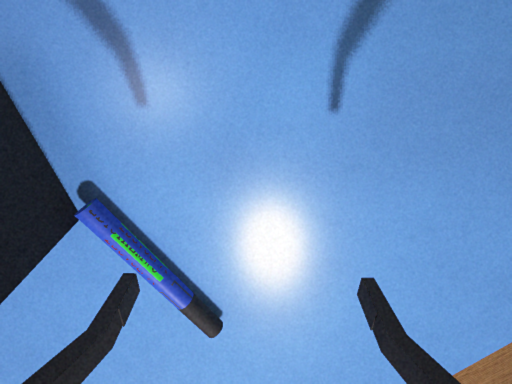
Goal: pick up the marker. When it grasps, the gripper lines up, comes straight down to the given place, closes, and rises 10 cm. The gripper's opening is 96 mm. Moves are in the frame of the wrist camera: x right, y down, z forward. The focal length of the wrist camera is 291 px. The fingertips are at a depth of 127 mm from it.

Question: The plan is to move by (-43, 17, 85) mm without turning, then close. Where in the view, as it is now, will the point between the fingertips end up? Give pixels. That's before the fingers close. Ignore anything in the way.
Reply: (193, 269)

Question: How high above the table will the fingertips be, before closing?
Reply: 6 mm

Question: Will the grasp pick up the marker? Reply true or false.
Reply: true

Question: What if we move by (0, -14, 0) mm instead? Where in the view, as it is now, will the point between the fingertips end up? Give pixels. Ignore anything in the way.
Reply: (249, 252)

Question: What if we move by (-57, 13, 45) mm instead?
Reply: (153, 281)

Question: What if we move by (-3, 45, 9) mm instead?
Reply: (244, 374)

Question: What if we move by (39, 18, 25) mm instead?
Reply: (324, 302)
